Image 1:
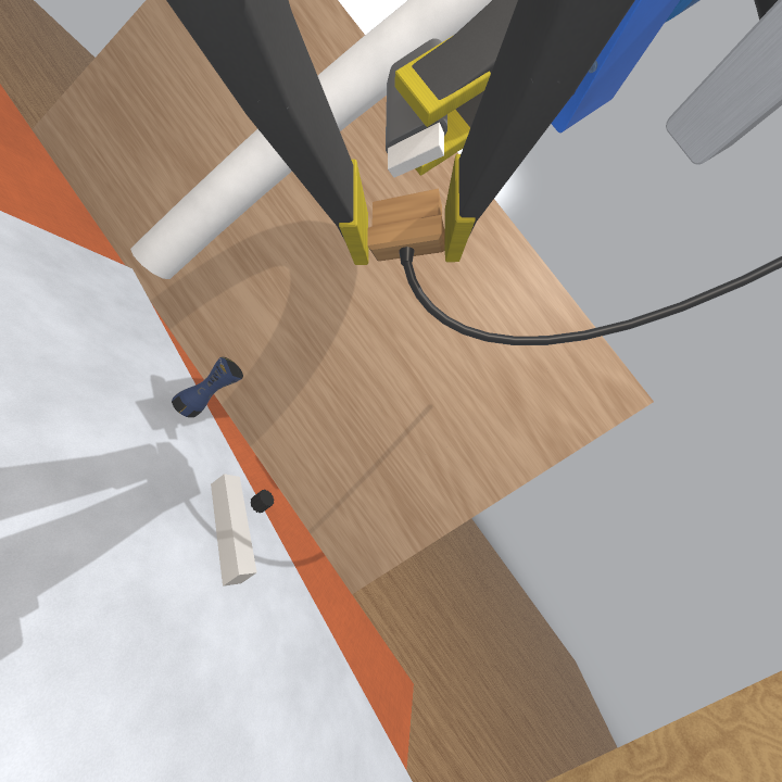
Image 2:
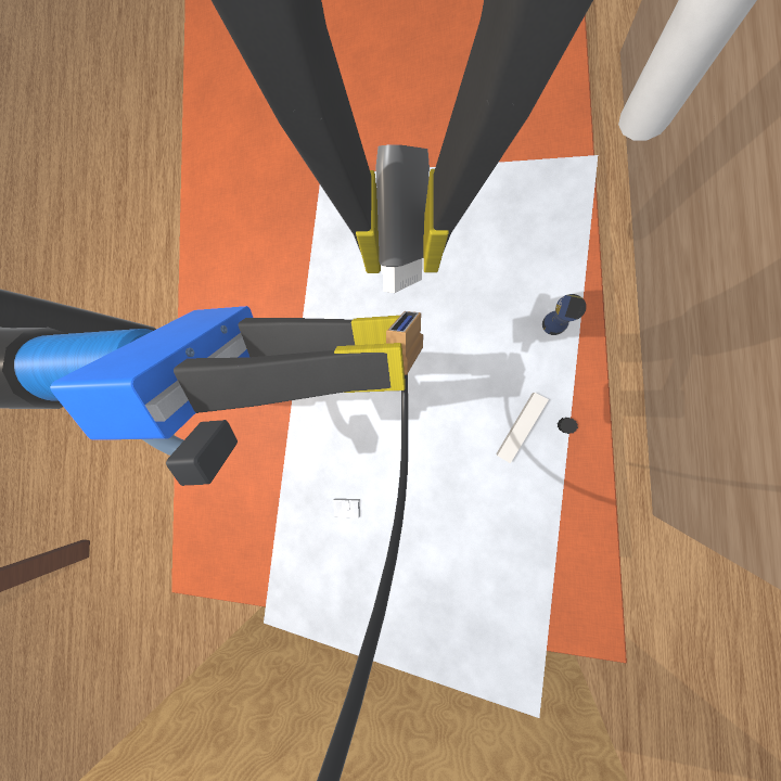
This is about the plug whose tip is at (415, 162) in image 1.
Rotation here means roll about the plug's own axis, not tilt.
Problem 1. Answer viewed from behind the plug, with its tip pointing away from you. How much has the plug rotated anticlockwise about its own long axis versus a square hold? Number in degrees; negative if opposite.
-31
